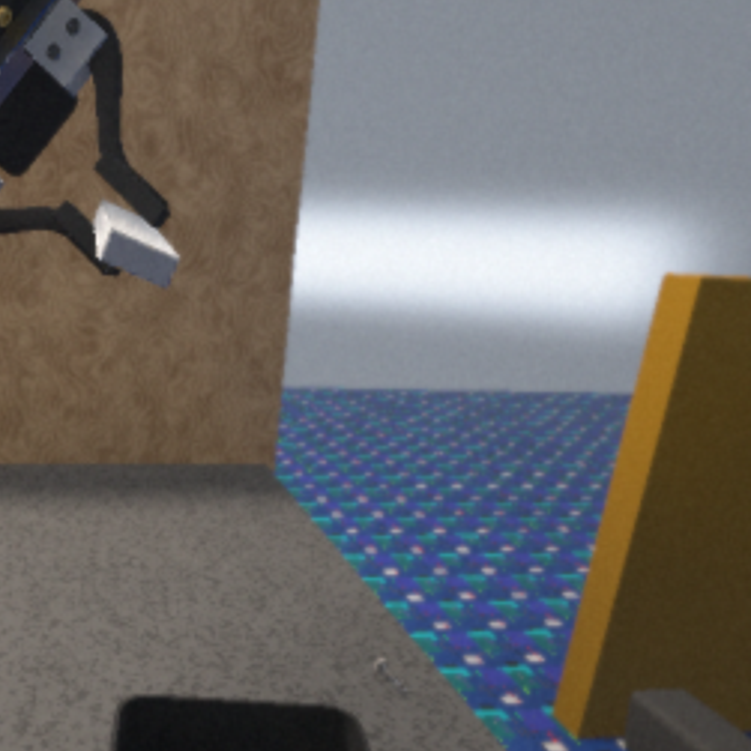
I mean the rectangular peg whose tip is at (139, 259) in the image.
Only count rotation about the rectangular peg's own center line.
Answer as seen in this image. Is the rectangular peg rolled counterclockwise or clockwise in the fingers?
Counterclockwise

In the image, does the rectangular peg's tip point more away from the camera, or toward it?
Toward
